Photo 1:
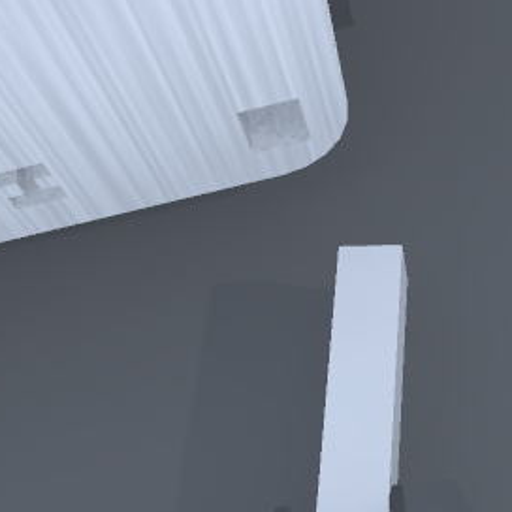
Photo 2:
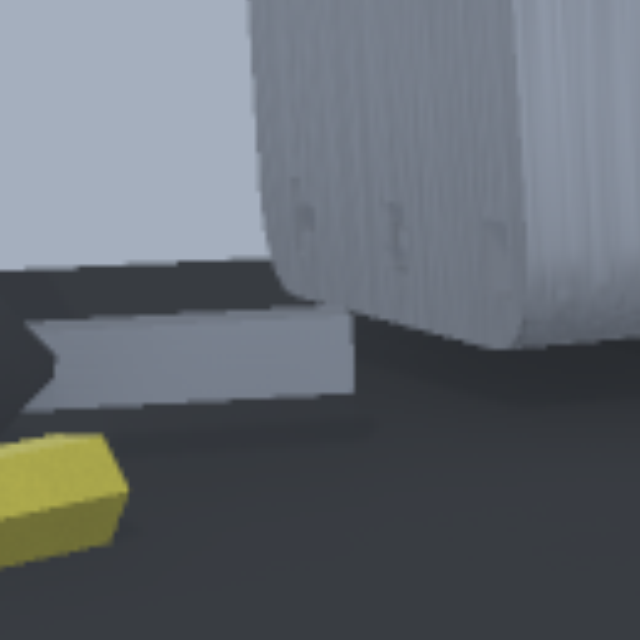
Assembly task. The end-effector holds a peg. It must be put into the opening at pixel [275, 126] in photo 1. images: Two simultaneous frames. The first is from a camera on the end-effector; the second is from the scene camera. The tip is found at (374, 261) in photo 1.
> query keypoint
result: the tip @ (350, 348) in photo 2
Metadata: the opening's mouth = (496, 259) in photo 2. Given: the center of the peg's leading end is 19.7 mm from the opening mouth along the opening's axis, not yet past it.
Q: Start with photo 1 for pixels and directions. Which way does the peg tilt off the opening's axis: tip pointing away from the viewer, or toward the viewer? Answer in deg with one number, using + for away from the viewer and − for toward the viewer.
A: 0
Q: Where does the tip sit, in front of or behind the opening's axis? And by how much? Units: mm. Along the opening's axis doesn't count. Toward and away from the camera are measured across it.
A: behind, 6.1 mm
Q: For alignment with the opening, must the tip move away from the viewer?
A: no
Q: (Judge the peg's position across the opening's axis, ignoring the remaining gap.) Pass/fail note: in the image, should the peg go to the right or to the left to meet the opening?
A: To the left
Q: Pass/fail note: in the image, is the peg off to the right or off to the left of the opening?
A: Off to the right
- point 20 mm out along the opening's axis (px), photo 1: (293, 250)
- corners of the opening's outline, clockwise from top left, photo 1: (236, 113), (298, 98), (311, 139), (253, 153)
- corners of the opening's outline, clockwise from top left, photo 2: (481, 218), (507, 223), (511, 301), (486, 295)
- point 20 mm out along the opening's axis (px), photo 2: (317, 275)
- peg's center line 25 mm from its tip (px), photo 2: (109, 361)
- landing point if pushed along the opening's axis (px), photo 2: (529, 331)
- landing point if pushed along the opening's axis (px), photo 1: (351, 144)
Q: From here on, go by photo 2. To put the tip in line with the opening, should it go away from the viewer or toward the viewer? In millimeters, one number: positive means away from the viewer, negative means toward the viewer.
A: 8.4
